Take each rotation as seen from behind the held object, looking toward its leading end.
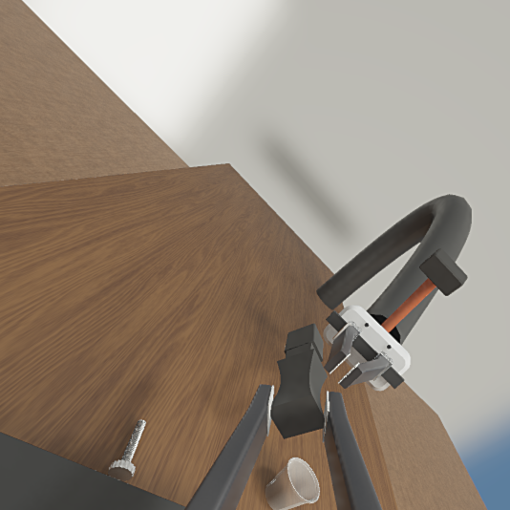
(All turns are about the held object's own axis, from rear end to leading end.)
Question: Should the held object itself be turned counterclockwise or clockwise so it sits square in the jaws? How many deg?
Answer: clockwise, 28.3°
